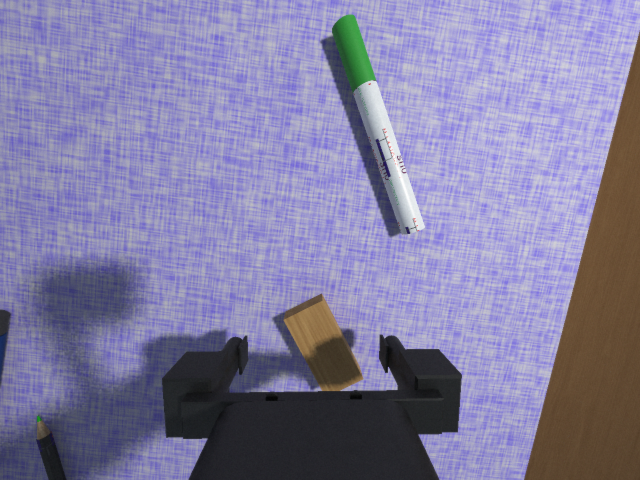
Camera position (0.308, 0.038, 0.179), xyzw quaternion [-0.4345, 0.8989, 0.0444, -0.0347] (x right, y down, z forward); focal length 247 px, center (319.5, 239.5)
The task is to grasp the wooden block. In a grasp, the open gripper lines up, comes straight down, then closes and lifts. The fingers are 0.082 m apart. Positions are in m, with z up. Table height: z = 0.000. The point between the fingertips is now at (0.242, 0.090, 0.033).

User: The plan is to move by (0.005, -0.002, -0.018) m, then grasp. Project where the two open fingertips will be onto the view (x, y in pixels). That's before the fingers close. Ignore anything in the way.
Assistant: (252, 327) and (370, 326)

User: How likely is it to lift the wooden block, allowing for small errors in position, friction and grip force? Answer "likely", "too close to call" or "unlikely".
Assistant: too close to call

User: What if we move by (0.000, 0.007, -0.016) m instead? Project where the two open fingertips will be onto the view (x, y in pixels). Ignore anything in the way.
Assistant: (246, 340) and (365, 339)

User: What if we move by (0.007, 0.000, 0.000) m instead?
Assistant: (240, 338) and (372, 337)
